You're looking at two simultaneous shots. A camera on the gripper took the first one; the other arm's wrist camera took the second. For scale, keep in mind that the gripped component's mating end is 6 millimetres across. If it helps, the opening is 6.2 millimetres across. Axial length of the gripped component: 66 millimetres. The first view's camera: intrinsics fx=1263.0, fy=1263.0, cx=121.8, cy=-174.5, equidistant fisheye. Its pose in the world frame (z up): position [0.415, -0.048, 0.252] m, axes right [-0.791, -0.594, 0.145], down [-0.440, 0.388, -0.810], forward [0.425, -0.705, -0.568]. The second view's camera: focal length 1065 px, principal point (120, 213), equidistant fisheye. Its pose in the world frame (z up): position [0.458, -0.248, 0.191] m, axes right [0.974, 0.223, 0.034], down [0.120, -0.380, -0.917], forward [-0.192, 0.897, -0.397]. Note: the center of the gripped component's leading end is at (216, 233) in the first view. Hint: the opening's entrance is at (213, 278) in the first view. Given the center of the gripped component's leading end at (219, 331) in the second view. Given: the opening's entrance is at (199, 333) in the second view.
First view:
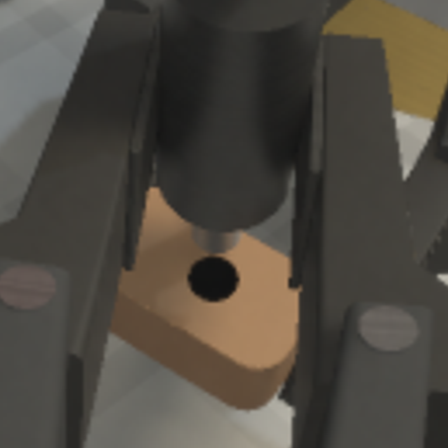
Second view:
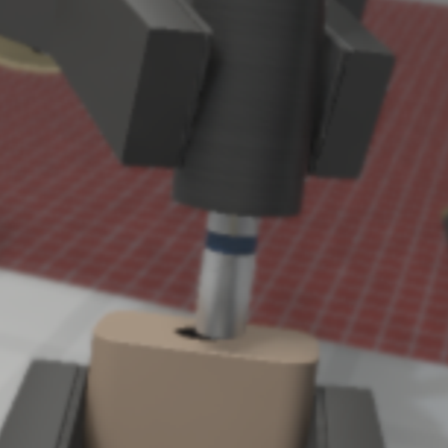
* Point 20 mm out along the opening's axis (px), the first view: (222, 207)
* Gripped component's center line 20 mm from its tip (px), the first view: (226, 150)
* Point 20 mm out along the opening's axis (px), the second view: (216, 171)
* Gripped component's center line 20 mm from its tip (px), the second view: (240, 163)
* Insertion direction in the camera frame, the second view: [-0.09, 0.98, 0.15]
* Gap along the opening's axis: 1.8 mm
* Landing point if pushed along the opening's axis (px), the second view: (218, 346)
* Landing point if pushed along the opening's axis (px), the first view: (215, 238)

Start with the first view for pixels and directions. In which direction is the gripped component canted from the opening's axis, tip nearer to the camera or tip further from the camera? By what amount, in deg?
Nearer, 2.0 degrees

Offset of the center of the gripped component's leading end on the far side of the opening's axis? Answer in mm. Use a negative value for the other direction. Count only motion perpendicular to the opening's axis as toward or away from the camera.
5.4

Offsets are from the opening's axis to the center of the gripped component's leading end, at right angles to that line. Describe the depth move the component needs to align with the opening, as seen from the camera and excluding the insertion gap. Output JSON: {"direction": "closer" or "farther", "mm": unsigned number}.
{"direction": "closer", "mm": 5.4}
